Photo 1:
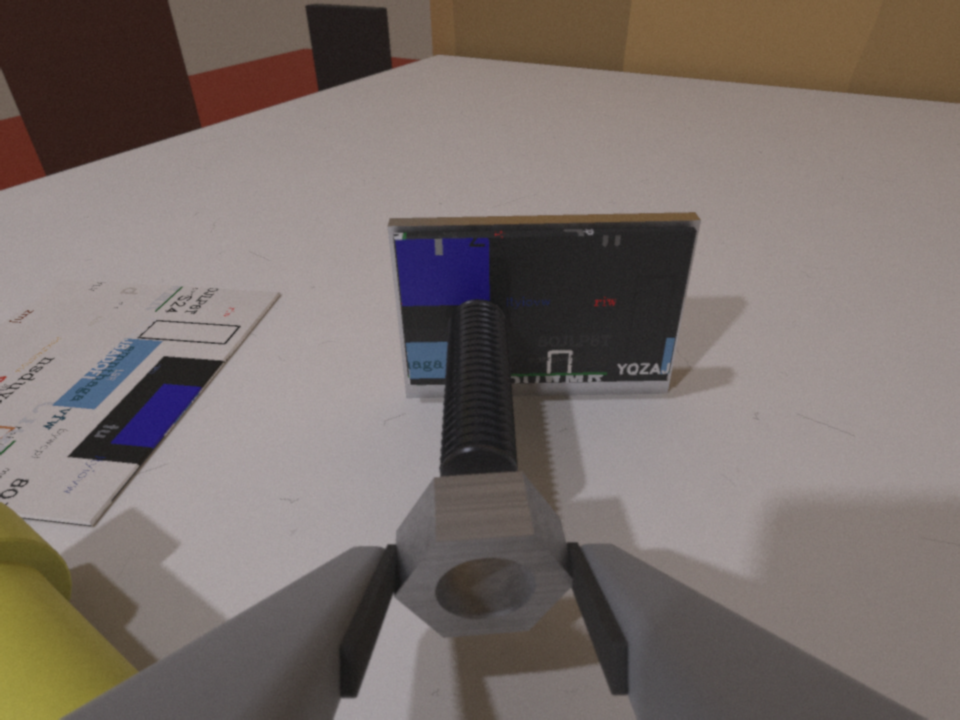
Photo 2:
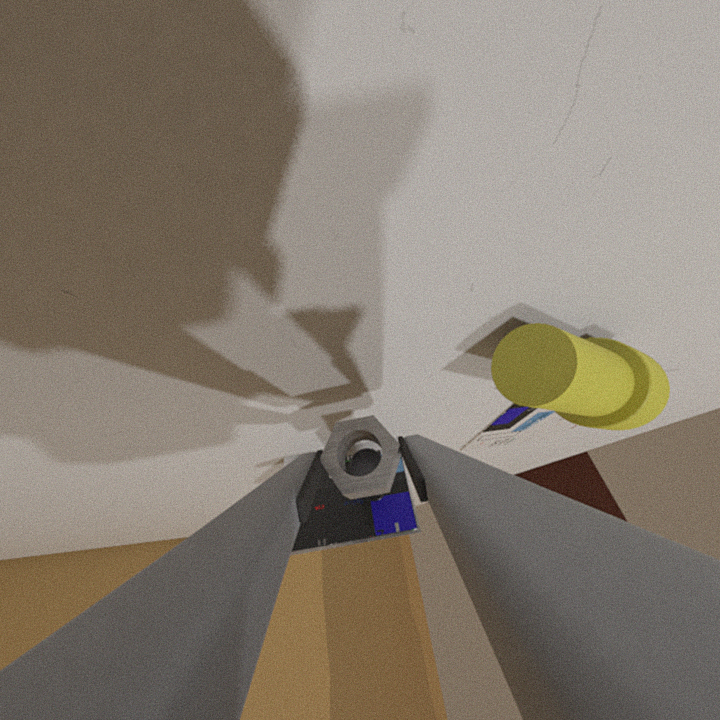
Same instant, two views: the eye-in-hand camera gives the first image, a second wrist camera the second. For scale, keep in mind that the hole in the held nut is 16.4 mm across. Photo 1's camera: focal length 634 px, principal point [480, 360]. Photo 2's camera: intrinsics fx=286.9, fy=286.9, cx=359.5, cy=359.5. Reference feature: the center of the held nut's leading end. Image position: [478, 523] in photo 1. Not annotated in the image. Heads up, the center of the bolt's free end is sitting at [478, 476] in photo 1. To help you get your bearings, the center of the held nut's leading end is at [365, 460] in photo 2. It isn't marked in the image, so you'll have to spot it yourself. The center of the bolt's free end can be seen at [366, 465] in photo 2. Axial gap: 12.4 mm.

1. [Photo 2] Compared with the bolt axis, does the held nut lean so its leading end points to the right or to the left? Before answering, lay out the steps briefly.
Leading end at [365, 460]
10 mm back along its center line: [360, 454]
If it were straight, that would be at [362, 454]
The difference has a component of 2.1 px to the left
At about 2.71 px/mm, that's 2.1 / 2.71 = 0.8 mm
Its rear end leans asin(0.8 / 10) = 5° that way, so its leading end points to the right
Answer: right
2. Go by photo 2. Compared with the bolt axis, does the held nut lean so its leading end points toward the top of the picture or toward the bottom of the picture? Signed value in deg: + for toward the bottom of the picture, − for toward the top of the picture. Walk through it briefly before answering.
Leading end at [365, 460]
10 mm back along its center line: [360, 454]
If it were straight, that would be at [362, 454]
The difference has a component of 0.3 px toward the bottom of the picture
At about 2.77 px/mm, that's 0.3 / 2.77 = 0.1 mm
Its rear end leans asin(0.1 / 10) = 1° that way, so its leading end points toward the top of the picture
Answer: -1
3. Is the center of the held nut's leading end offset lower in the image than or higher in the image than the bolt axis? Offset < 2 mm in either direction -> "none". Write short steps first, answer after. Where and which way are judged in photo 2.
Leading end at [365, 460], bolt at [366, 465]
Gap along the axis ≈ 12.4 mm
Pushed straight on, it lands at [367, 467]
Its miss has a component of 2.2 px toward the bottom of the picture
Scale that way ≈ 2.4 px/mm
Offset = 2.2 / 2.4 = 0.9 mm
Answer: none
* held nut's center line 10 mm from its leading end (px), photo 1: [483, 571]
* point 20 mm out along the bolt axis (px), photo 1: [479, 562]
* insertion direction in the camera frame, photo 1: [-0.01, -0.58, 0.81]
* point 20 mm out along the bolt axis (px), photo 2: [362, 453]
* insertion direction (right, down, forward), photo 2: [0.09, 0.54, 0.84]
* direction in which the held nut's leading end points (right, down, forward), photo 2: [0.17, 0.52, 0.84]
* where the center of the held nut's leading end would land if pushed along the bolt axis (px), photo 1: [478, 473]
